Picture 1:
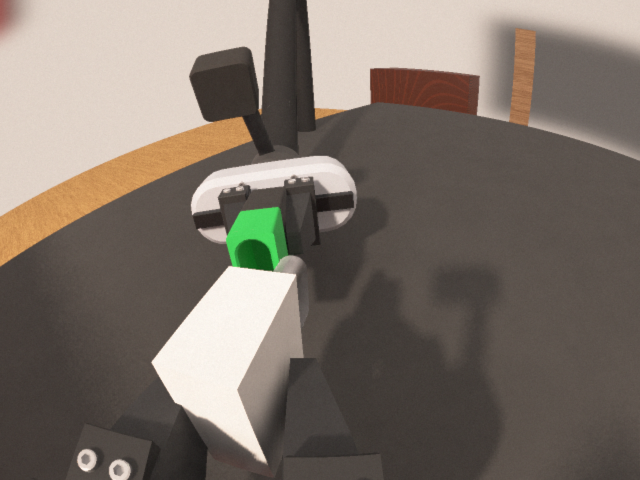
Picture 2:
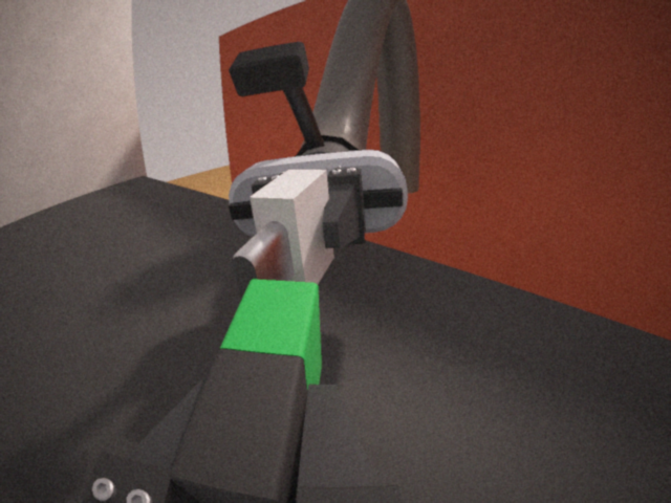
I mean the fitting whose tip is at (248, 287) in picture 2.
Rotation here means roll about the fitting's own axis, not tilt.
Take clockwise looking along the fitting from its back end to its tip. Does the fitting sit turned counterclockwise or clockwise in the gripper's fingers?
counterclockwise
